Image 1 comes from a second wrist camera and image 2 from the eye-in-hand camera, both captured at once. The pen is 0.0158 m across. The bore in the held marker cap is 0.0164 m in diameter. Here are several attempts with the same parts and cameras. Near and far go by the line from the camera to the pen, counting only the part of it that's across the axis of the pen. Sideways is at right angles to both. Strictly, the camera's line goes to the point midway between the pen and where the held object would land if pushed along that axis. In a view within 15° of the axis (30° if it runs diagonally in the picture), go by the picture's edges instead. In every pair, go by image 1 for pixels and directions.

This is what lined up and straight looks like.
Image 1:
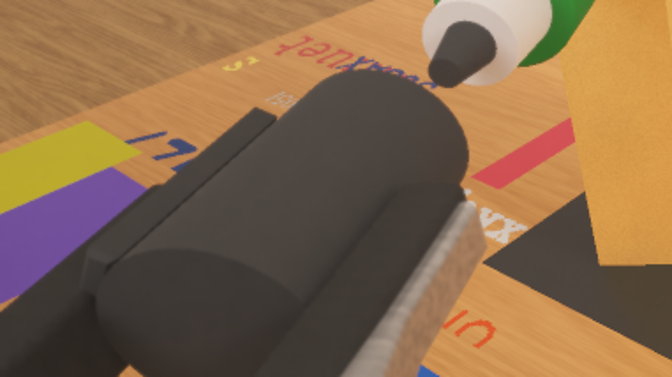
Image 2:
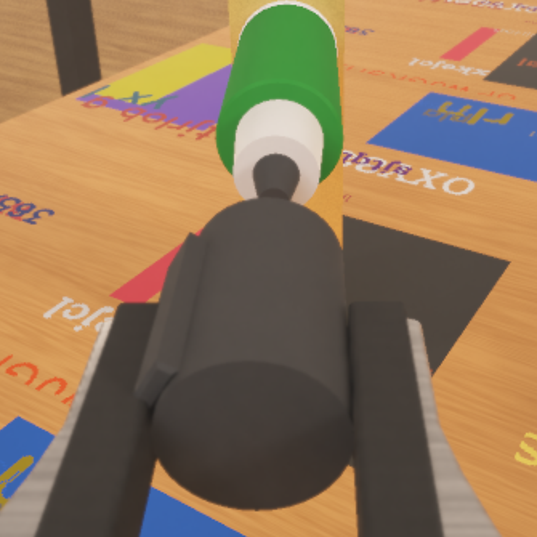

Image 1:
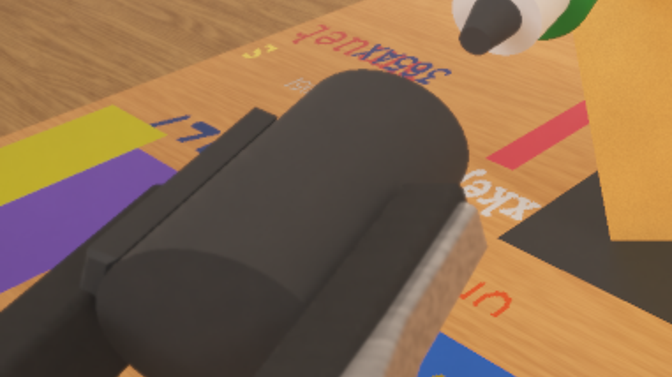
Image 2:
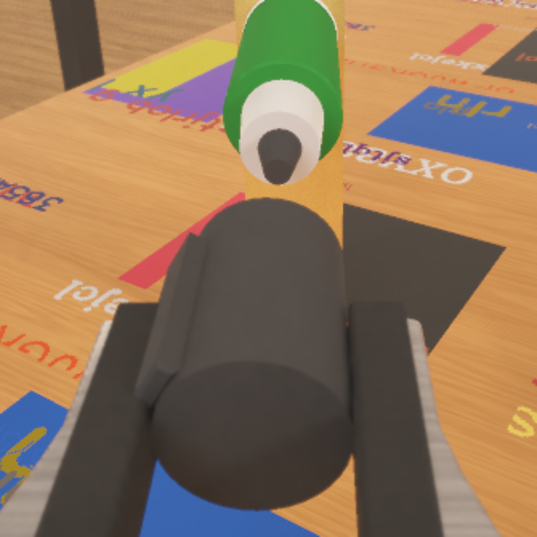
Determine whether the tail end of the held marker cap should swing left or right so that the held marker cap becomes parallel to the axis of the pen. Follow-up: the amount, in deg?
left, 0.1 degrees

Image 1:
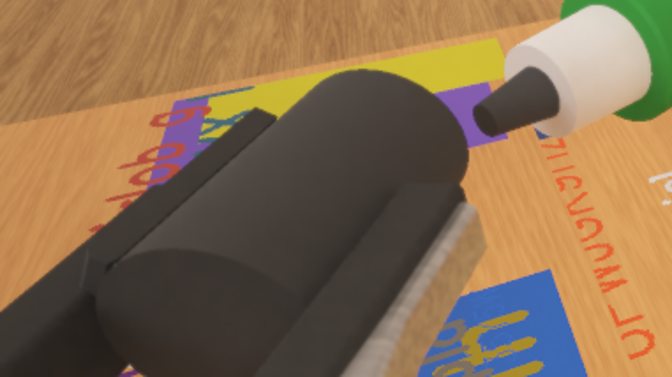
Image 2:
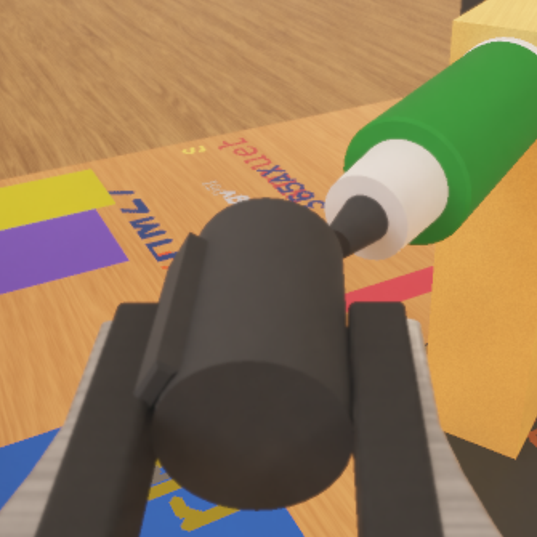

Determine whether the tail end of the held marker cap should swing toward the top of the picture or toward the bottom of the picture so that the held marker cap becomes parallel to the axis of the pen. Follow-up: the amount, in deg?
up, 16.3 degrees

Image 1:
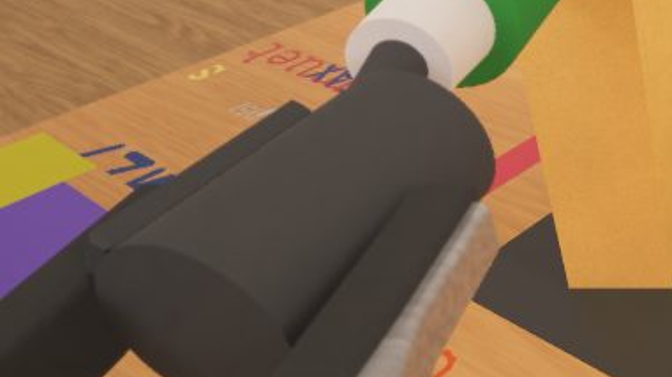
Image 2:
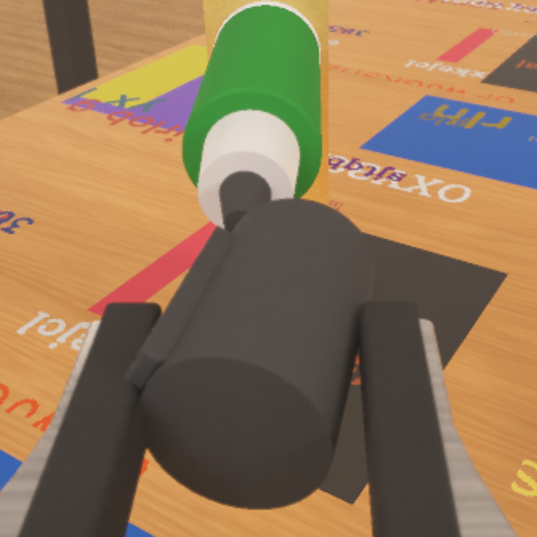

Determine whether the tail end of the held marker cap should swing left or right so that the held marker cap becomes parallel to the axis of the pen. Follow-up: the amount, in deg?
right, 7.9 degrees
